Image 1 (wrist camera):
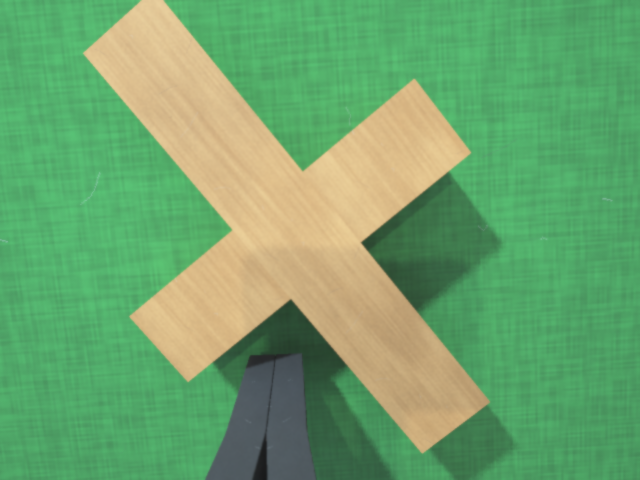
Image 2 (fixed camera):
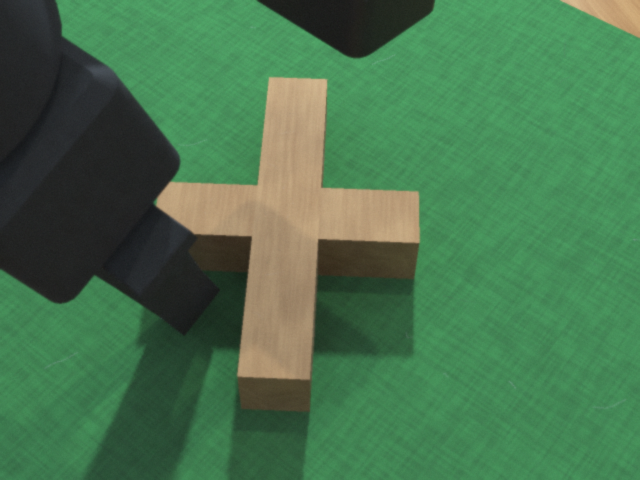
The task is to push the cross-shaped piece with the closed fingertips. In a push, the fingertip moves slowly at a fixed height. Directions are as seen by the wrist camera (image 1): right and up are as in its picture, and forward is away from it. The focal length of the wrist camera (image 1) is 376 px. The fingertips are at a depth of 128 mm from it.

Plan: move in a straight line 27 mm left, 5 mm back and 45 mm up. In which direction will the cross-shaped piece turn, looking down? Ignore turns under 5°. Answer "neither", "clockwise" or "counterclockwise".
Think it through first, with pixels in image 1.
The push goes from (278, 379) to (194, 247).
In image 1, it goes mostly up.
The center of mass is at (299, 232).
The push's line passes left of the center of mass.
Pushing up, left of the center of mass, turns it clockwise.
Answer: clockwise

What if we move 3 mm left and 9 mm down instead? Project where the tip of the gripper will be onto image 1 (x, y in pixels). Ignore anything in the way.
(270, 405)

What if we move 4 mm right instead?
(290, 379)

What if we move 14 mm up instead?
(278, 337)

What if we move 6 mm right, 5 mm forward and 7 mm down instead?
(297, 395)

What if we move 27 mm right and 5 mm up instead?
(357, 363)
